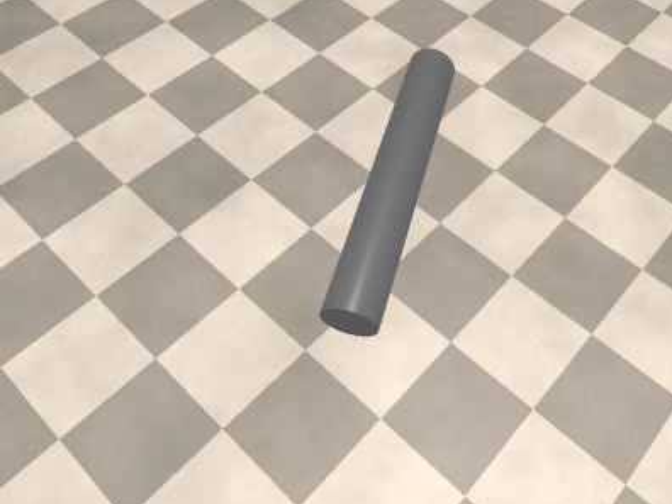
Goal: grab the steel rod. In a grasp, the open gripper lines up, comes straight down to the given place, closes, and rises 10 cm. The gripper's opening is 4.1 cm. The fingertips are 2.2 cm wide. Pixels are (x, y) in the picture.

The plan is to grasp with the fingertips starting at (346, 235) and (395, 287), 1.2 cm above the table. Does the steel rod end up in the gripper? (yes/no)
no
